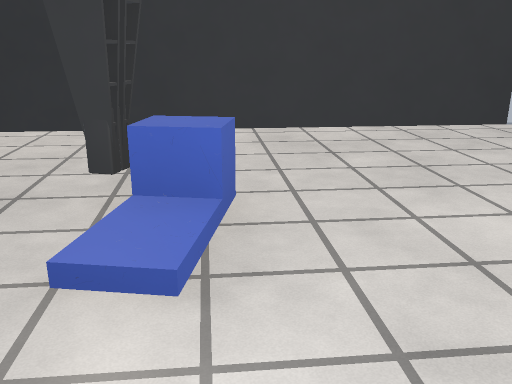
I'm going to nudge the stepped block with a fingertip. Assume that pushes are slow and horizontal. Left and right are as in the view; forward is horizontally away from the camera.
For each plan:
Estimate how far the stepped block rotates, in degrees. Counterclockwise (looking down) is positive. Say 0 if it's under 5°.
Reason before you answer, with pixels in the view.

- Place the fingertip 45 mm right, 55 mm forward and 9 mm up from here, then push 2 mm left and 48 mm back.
Center of mass: (176, 182)
Path: (201, 136) to (187, 151)
The line of the push goes through the center of mass.
That leaves almost no lever to turn it.
Answer: 0
